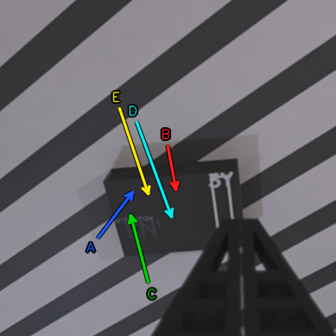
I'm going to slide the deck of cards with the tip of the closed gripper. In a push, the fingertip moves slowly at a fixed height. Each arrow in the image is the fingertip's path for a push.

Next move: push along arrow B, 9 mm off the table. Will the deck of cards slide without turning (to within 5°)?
Yes.
